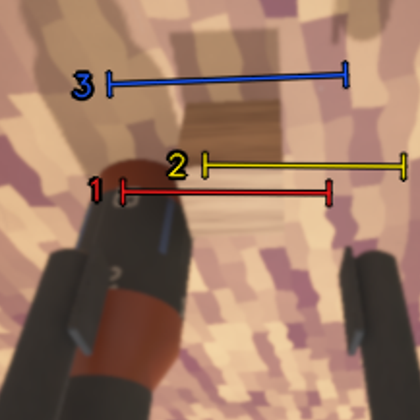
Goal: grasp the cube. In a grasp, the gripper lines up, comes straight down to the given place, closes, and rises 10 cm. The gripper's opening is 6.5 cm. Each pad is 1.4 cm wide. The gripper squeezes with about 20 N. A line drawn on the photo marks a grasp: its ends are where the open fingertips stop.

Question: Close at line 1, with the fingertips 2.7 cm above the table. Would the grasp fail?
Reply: No.
